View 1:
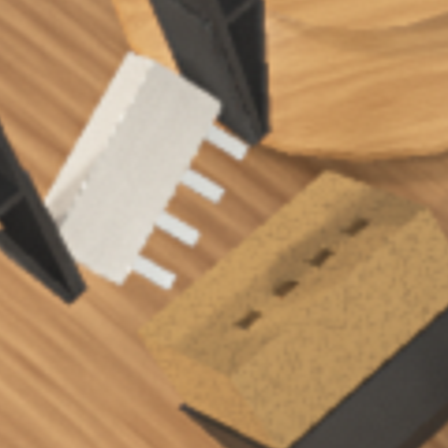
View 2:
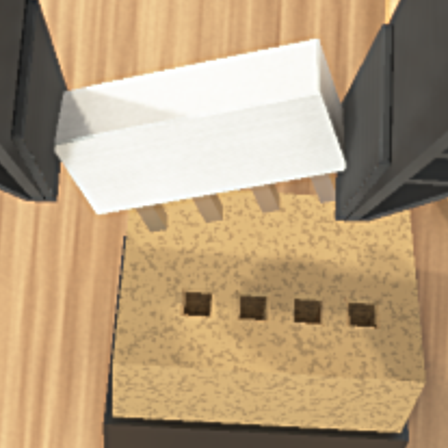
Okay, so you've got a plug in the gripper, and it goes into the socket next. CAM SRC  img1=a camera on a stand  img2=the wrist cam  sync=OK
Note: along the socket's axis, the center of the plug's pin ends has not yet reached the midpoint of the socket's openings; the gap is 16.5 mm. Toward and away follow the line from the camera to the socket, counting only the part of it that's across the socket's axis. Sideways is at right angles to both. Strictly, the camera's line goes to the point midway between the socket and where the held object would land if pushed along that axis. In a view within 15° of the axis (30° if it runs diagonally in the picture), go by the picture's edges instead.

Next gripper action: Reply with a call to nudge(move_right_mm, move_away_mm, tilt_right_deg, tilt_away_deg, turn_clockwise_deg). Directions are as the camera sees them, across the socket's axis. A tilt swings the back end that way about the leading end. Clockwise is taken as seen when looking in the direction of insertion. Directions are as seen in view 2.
nudge(8.0, -3.7, 23, 2, 0)
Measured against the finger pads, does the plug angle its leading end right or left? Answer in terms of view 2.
Right
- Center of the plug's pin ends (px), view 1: [204, 216]
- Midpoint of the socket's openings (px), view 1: [302, 271]
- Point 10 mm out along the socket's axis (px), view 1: [273, 225]
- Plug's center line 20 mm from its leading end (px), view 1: [107, 158]
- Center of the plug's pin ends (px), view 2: [242, 209]
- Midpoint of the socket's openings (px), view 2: [281, 307]
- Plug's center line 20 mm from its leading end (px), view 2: [193, 111]
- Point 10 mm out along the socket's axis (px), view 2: [290, 270]
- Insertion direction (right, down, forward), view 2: [-0.11, 0.61, 0.79]
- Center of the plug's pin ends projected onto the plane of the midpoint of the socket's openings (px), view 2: [232, 275]
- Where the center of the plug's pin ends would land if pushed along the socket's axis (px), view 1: [254, 292]
